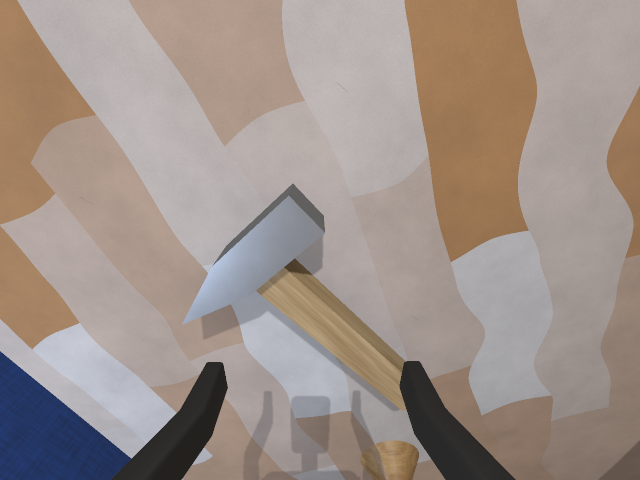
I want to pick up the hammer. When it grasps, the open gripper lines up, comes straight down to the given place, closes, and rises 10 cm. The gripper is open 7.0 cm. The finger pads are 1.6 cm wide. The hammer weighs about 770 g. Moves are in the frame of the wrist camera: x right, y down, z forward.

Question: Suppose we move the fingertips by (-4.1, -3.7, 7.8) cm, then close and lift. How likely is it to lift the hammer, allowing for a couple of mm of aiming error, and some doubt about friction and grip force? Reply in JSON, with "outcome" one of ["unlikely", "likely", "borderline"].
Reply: {"outcome": "borderline"}
